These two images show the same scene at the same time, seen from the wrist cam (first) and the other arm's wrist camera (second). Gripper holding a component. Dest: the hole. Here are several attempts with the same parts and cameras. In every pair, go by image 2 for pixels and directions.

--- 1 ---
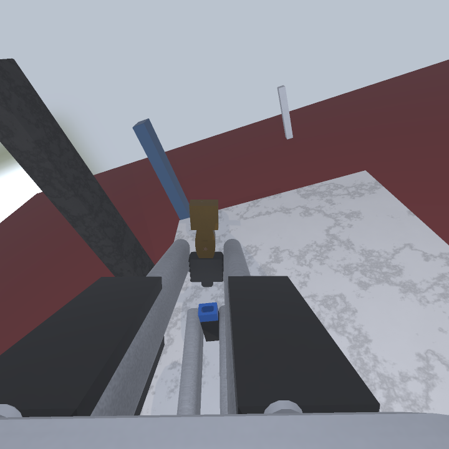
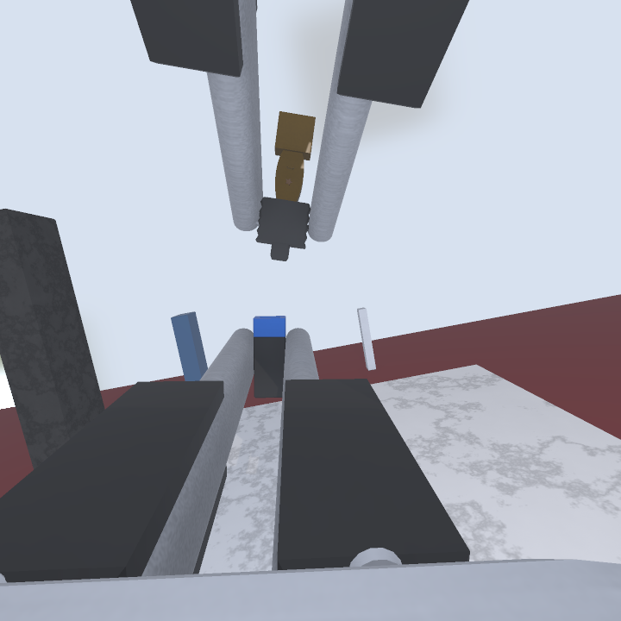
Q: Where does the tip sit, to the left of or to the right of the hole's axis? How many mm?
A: 4.1 mm right
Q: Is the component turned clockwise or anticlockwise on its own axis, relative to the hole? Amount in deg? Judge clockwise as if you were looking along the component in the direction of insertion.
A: 0°
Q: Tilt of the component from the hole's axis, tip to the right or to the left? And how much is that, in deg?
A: 8° left
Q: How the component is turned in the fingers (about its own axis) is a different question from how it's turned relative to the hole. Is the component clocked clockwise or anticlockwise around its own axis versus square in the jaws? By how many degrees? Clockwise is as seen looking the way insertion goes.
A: 0°
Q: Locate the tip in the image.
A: (278, 260)
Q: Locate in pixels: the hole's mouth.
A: (269, 317)
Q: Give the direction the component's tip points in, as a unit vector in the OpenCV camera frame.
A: [-0.13, 0.99, 0.01]

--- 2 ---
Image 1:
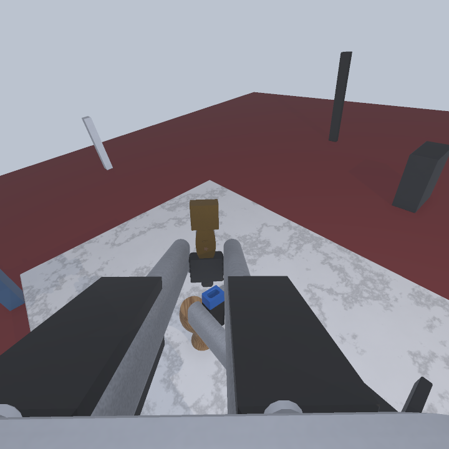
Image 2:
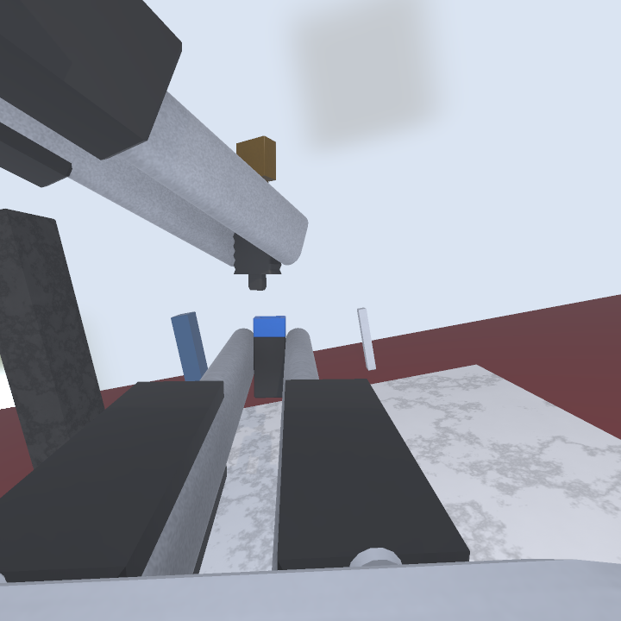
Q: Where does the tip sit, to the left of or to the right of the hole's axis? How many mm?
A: 5.4 mm left
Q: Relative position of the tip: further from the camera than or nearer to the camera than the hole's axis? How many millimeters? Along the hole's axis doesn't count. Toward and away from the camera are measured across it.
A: 0.4 mm nearer
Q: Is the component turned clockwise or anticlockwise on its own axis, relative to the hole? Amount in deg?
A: 36° clockwise
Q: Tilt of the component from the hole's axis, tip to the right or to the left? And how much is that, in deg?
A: 0°
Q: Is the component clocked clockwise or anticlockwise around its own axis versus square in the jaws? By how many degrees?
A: 4° anticlockwise
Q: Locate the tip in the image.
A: (257, 290)
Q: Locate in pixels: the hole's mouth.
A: (269, 317)
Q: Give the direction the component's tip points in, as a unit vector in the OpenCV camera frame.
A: [0.00, 1.00, 0.09]

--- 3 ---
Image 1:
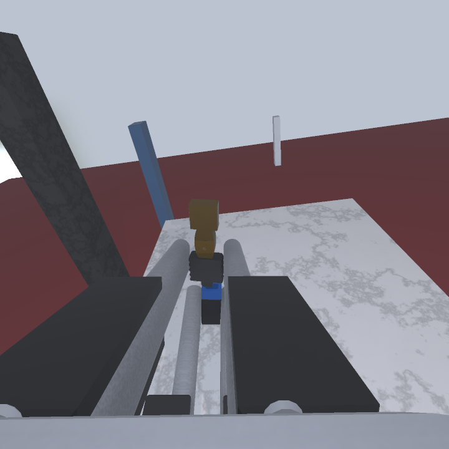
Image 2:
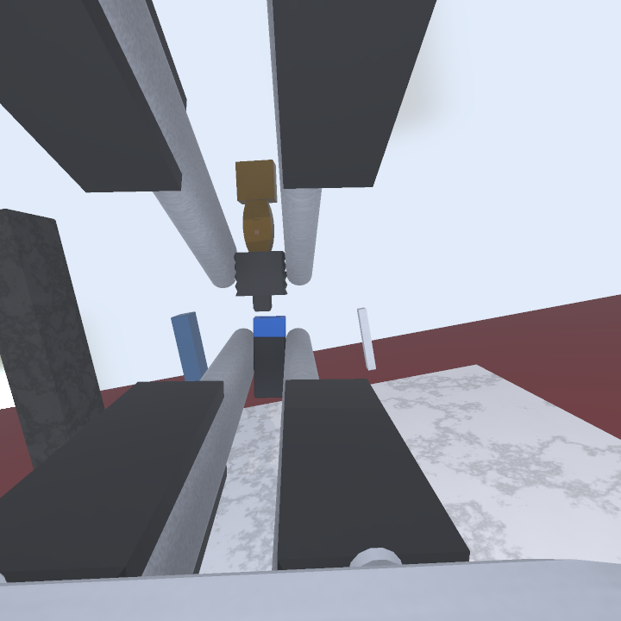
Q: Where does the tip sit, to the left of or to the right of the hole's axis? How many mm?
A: 3.1 mm left
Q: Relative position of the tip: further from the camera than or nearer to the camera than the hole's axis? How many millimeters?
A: 2.2 mm nearer
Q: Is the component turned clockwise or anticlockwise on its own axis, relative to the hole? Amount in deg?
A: 8° clockwise
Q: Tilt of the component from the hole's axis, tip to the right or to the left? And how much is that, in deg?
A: 2° right
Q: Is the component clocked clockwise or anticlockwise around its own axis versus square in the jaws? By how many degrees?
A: 8° clockwise
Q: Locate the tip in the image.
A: (262, 311)
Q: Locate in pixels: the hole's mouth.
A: (269, 317)
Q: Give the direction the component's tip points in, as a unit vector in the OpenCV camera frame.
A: [0.03, 1.00, 0.09]

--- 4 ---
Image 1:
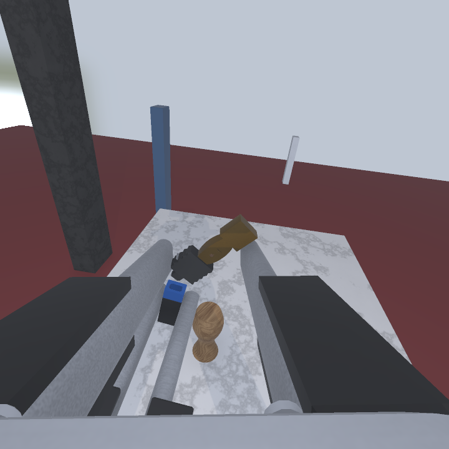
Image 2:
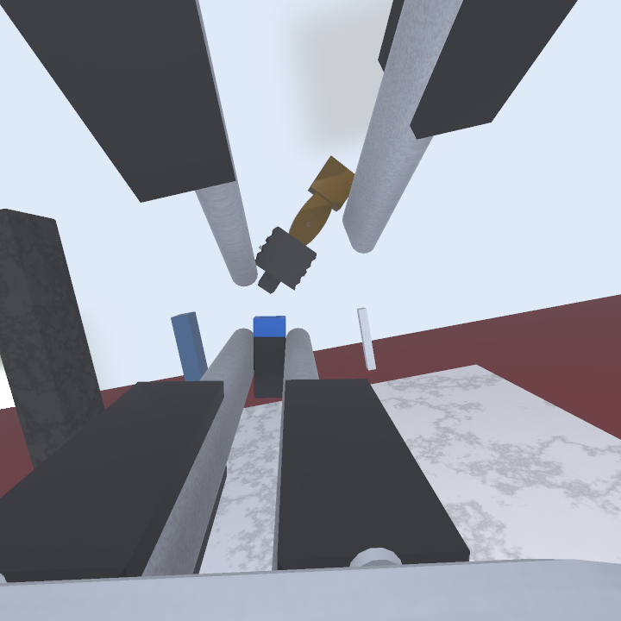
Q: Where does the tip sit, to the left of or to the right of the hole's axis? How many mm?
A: 2.4 mm left
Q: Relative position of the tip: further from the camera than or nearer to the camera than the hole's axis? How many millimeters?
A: 3.0 mm nearer
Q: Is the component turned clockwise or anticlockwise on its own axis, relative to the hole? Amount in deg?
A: 7° anticlockwise
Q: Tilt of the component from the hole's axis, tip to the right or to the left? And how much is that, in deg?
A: 34° left
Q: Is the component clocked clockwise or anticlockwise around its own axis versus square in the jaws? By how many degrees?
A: 1° clockwise
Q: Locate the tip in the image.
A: (264, 289)
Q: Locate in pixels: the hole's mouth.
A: (269, 317)
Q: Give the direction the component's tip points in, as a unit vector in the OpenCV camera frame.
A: [-0.55, 0.83, 0.00]

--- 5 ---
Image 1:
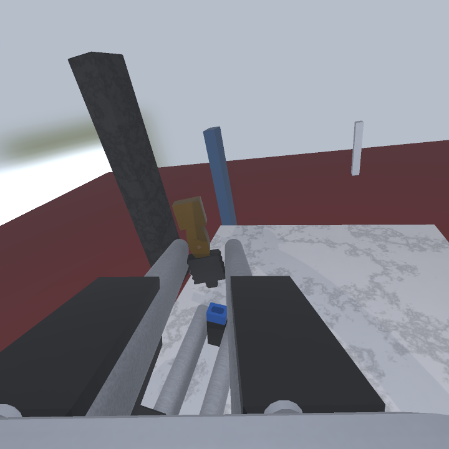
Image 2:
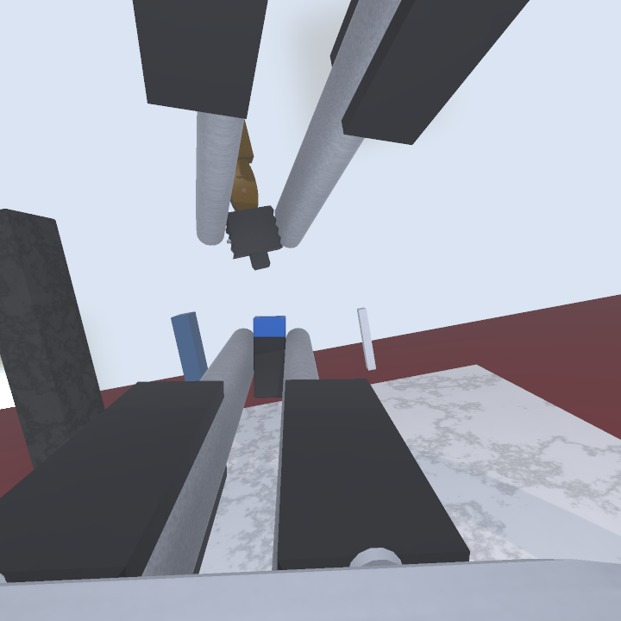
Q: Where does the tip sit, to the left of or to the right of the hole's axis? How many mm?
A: 3.3 mm left
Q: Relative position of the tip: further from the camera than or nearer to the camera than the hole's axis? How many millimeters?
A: 0.8 mm further
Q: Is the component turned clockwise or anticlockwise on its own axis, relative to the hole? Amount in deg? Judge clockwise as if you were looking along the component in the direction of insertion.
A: 15° anticlockwise
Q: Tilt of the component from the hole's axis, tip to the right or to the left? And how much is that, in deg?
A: 14° right
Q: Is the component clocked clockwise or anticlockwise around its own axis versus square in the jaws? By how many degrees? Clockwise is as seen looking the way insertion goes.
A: 2° clockwise
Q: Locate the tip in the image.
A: (262, 268)
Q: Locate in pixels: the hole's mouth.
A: (269, 317)
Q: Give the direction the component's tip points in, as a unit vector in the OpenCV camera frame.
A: [0.24, 0.97, 0.09]

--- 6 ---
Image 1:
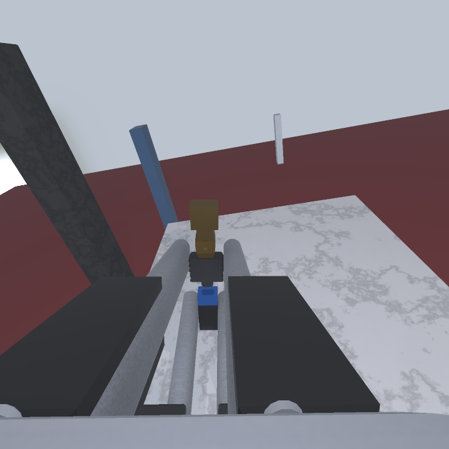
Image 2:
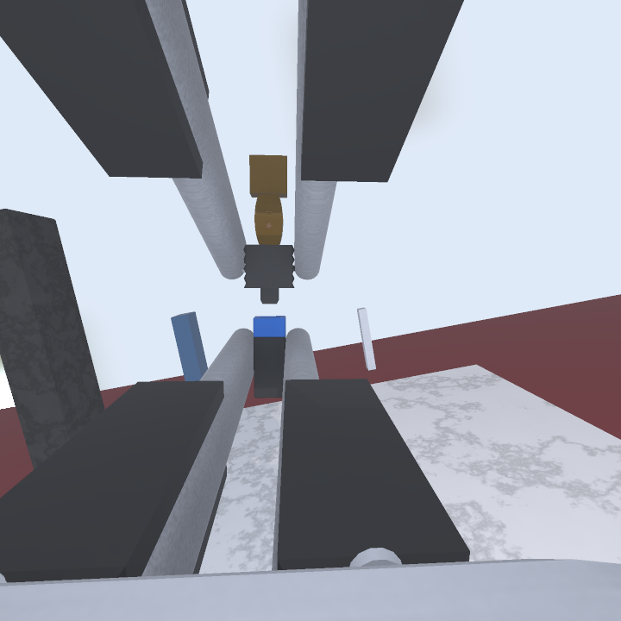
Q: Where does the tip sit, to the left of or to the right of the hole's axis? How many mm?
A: 0.0 mm
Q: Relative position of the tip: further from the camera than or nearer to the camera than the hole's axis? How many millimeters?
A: 0.0 mm
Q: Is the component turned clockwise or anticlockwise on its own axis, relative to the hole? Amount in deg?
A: 0°
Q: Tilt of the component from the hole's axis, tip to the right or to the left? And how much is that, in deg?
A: 0°
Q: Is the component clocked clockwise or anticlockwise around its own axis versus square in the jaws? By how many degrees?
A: 0°
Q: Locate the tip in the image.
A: (269, 303)
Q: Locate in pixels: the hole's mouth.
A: (269, 317)
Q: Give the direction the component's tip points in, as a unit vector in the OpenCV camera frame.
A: [0.00, 1.00, 0.09]
